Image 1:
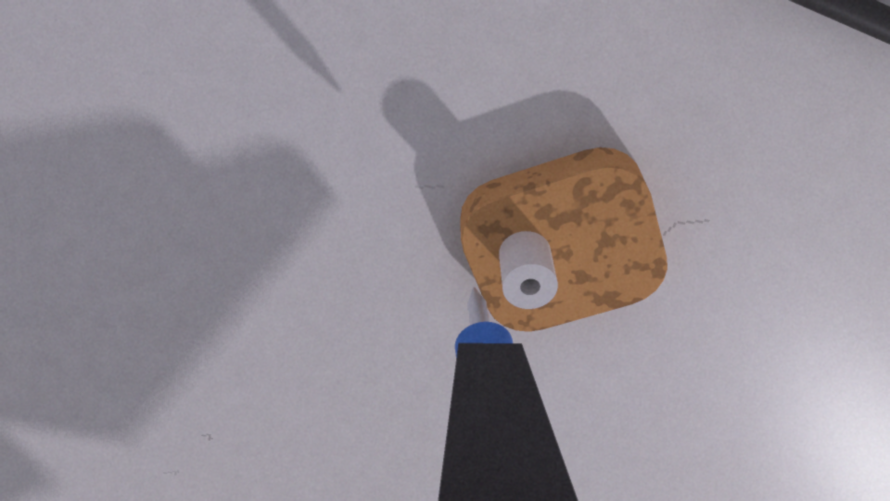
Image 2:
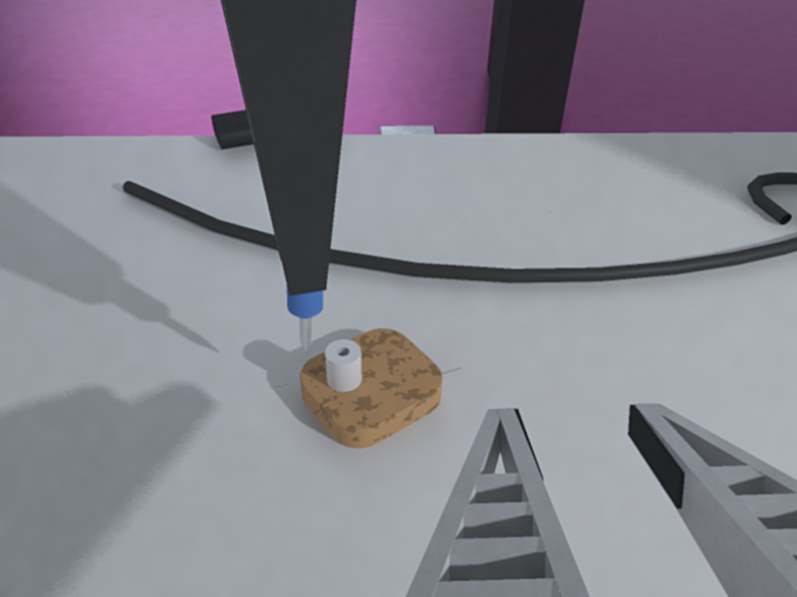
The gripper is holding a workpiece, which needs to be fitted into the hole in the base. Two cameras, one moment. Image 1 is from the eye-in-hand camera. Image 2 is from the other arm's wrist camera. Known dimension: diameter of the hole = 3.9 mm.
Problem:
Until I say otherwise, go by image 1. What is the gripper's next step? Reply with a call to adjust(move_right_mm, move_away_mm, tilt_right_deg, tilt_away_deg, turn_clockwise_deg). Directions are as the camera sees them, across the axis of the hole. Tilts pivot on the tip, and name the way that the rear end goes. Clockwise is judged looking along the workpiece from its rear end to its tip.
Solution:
adjust(10.6, 2.2, -4, 1, 0)
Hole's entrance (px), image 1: (530, 287)
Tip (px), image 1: (474, 288)
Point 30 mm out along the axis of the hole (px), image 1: (547, 397)
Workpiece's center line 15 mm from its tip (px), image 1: (482, 336)
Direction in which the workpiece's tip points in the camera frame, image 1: [-0.07, -0.52, 0.85]
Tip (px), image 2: (306, 353)
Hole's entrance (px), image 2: (343, 351)
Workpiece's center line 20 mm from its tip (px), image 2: (305, 299)
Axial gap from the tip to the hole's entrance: 1 mm
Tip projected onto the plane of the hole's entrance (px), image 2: (306, 356)
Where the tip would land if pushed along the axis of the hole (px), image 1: (473, 283)
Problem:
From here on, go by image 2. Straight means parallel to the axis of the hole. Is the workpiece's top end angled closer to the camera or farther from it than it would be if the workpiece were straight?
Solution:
It's angled farther from the camera.
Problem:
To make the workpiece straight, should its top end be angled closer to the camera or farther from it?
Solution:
It should be angled closer to the camera.
